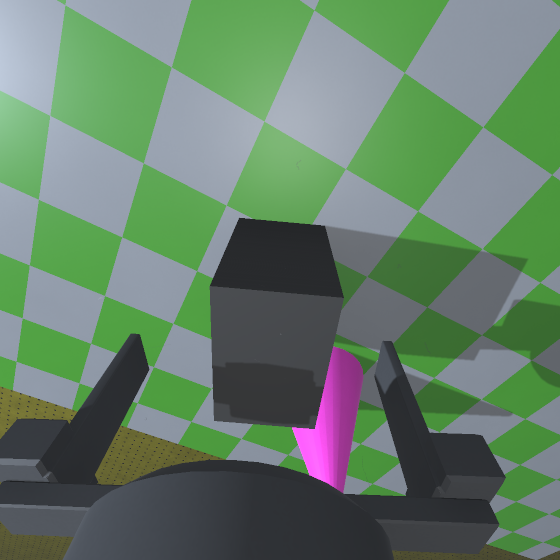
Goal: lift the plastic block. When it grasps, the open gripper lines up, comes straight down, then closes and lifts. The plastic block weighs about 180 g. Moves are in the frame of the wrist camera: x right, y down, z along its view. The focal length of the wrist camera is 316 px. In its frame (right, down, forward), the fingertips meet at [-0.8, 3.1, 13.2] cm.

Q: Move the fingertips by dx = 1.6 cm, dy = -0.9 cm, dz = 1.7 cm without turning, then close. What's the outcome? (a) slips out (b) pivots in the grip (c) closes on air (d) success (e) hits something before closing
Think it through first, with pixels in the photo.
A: Open fingertips: [194, 324] and [400, 330]
Their height above the table: 3.6 cm
Way in: clear.
The fingers overlap it by 3.1 cm from their tips.
Width at the pads: 4.3 cm
Once gripped, the pads press on it head-on.
Weight: about 180 g
Center of mass: [274, 315], 0.5 cm horizontally from the middle of where it's gripped
The pads can hold that.
Answer: d
